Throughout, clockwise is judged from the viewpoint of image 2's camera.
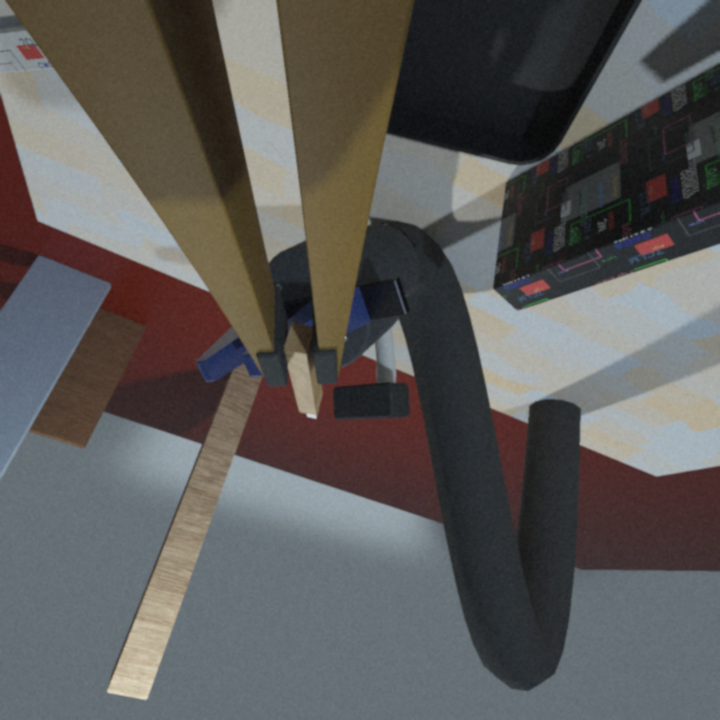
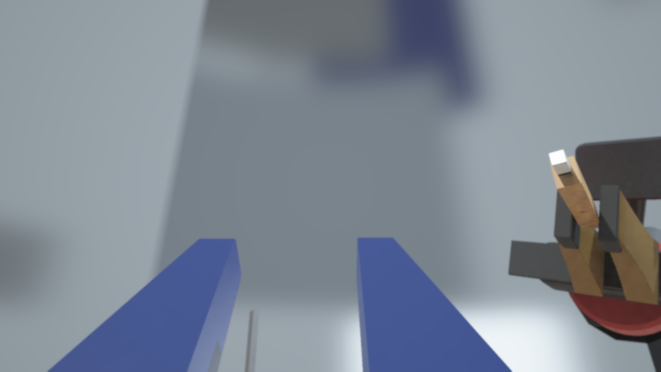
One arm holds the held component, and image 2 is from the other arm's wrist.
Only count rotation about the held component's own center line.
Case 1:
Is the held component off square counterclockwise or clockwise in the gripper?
counterclockwise
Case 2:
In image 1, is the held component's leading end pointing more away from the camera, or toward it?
away
